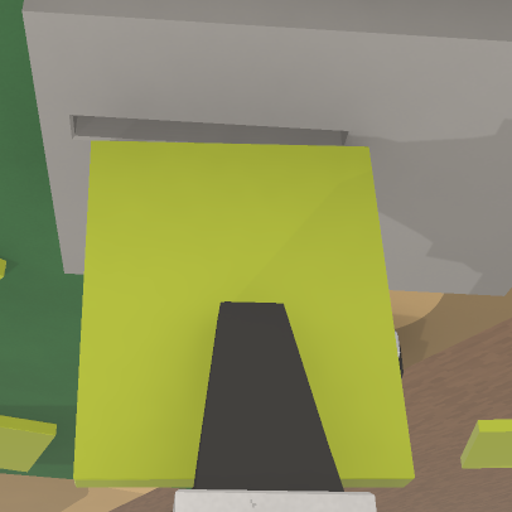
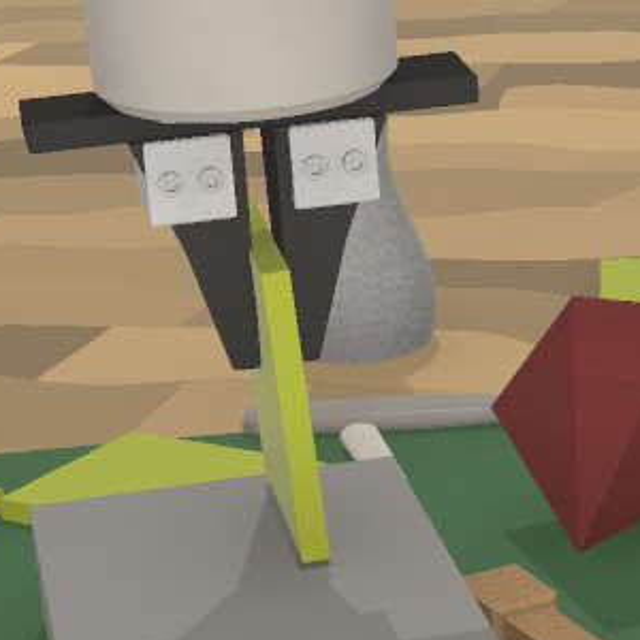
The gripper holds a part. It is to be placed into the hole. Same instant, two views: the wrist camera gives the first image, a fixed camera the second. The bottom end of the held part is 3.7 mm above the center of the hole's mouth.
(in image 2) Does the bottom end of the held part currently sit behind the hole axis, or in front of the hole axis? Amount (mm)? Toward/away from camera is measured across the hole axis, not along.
3.7 mm in front
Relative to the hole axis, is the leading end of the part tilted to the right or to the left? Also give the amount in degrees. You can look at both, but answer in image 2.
2° right
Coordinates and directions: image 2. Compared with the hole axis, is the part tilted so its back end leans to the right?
No
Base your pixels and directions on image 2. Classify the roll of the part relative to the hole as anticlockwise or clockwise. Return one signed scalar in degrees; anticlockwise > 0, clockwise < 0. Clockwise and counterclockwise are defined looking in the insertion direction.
0
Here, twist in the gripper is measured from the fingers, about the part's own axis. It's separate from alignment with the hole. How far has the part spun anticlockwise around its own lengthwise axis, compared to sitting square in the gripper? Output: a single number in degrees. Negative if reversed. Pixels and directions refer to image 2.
0
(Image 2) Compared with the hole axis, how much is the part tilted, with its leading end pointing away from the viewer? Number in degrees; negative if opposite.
3
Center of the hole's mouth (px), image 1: (210, 135)
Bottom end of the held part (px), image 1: (229, 151)
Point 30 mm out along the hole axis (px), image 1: (207, 268)
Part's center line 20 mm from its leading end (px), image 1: (233, 242)
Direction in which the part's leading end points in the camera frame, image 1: [-0.01, -0.89, 0.45]
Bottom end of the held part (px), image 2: (296, 512)
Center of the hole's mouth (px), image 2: (295, 522)
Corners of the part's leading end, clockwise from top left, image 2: (265, 469), (290, 464), (330, 558), (303, 564)
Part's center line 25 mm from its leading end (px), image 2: (280, 404)
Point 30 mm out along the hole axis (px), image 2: (282, 390)
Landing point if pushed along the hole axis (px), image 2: (298, 528)
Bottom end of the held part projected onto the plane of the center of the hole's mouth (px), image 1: (229, 136)
